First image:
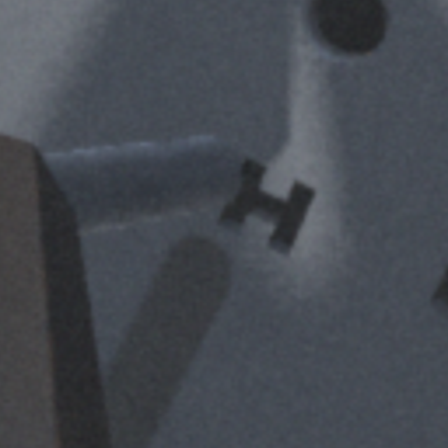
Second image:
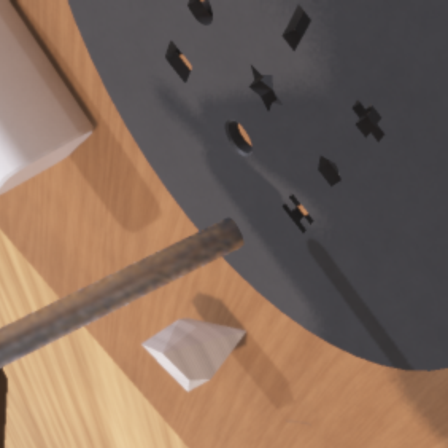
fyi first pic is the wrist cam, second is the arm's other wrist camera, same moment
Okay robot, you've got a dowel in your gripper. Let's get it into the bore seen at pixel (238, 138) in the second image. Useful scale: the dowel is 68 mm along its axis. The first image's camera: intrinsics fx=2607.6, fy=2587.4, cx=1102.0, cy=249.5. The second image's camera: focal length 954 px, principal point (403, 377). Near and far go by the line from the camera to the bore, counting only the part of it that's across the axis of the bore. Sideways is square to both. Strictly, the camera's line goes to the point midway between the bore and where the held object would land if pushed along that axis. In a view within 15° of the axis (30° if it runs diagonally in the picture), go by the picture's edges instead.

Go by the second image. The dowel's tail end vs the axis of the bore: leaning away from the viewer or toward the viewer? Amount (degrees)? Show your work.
Tip at (234, 232)
20 mm back along its center line: (90, 303)
If it were straight, that would be at (104, 319)
The difference has a component of 4.4 px away from the viewer
At about 2.39 px/mm, that's 4.4 / 2.39 = 1.8 mm
Its tail end leans asin(1.8 / 20) = 5° that way, so its tip points toward the viewer
So: Away, 5°
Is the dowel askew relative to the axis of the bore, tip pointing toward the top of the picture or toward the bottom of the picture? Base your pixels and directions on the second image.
Down
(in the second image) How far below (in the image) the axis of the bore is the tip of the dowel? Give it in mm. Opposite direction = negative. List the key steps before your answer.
Tip at (234, 232), bore at (238, 138)
Gap along the axis ≈ 7.5 mm
Pushed straight in, it lands at (278, 202)
Its miss has a component of 76.0 px toward the bottom of the picture
Scale that way ≈ 8.09 px/mm
Offset = 76.0 / 8.09 = 9.4 mm
So: 9.4
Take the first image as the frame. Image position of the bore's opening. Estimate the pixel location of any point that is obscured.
(346, 20)
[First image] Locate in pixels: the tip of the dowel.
(206, 173)
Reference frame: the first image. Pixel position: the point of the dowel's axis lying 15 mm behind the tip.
(99, 189)
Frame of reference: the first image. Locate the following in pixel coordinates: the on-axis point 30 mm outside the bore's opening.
(157, 113)
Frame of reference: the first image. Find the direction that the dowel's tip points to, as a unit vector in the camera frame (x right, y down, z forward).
[0.00, -0.08, 1.00]
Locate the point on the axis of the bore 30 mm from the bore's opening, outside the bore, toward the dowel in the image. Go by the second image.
(36, 261)
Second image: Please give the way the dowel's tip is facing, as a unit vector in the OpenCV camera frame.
[0.78, -0.48, 0.41]
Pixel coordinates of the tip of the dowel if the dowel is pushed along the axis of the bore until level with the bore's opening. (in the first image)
(250, 147)
